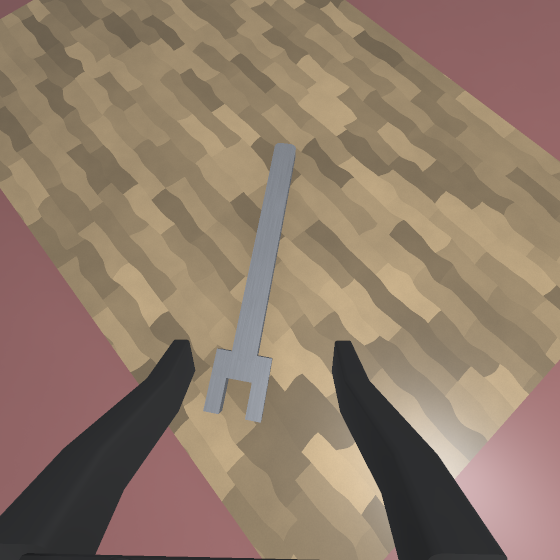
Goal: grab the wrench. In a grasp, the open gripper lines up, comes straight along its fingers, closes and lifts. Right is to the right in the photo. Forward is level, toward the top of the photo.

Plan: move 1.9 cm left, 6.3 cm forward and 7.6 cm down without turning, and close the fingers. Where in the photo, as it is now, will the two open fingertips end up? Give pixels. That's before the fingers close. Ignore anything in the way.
(207, 266) and (286, 266)

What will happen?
It's held firmly, and lifts cleanly.
